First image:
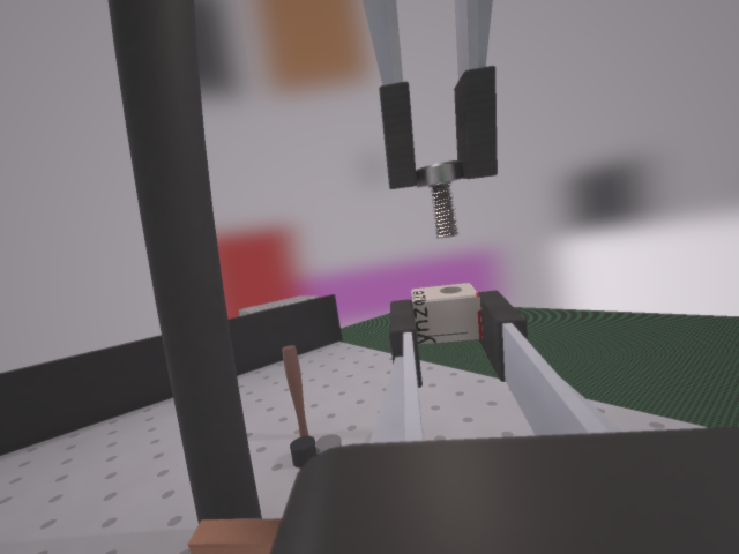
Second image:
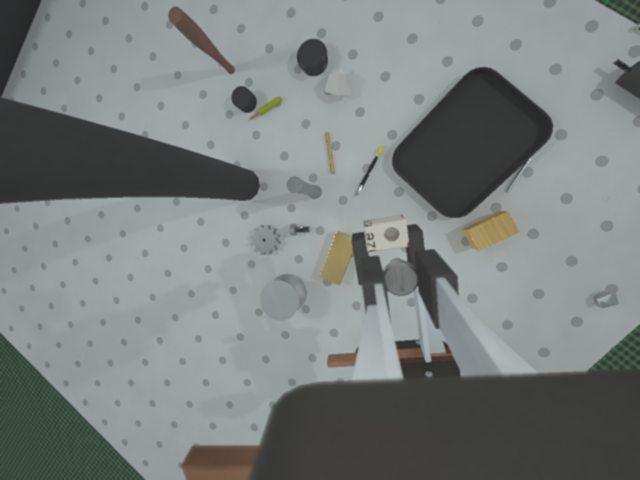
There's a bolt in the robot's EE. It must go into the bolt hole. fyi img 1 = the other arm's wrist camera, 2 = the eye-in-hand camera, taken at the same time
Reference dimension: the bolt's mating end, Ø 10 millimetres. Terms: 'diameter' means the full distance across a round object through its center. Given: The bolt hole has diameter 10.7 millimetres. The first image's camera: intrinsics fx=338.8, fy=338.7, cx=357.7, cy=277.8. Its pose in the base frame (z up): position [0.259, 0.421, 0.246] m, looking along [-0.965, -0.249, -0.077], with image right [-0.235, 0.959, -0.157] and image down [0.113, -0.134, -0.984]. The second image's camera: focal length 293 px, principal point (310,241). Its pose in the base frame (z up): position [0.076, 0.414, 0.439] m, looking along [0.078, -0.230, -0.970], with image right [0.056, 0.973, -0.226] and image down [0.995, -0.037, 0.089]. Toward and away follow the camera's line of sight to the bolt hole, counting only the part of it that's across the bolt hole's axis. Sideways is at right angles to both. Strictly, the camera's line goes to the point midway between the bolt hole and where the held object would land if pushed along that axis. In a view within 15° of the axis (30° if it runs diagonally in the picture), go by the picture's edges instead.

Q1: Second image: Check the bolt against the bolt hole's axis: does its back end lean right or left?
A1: Left
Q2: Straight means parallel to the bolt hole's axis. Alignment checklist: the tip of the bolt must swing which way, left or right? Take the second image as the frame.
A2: left
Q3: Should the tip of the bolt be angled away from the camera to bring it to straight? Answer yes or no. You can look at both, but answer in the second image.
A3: no
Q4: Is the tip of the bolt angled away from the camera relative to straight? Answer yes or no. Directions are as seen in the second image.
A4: yes
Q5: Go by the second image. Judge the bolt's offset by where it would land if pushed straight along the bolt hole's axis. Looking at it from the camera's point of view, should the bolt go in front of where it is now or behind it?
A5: front
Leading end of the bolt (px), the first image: (447,236)
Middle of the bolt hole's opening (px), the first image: (450,290)
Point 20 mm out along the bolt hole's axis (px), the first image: (447,249)
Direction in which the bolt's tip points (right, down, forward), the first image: [0.18, 0.96, 0.19]
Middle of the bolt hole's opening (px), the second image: (391,234)
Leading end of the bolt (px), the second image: (396,264)
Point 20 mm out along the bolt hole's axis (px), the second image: (394,241)
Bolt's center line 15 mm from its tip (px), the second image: (398,272)
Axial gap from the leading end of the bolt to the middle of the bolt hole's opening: 28 mm
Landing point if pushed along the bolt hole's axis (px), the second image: (392,251)
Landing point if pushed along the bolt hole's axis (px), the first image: (452,299)
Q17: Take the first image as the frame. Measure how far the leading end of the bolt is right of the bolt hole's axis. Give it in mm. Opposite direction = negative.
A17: 0
